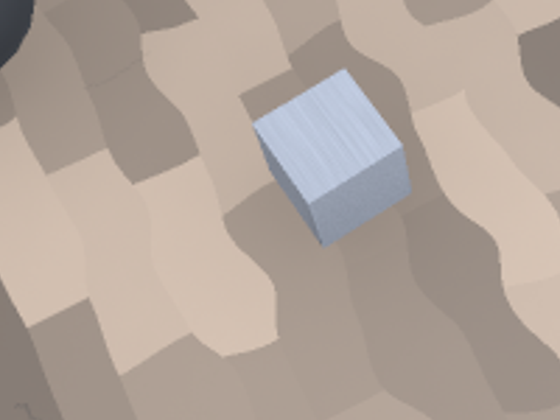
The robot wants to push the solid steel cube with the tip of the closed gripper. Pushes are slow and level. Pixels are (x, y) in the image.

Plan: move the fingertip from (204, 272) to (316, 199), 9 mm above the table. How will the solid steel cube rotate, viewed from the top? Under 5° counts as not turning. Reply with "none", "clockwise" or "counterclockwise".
counterclockwise
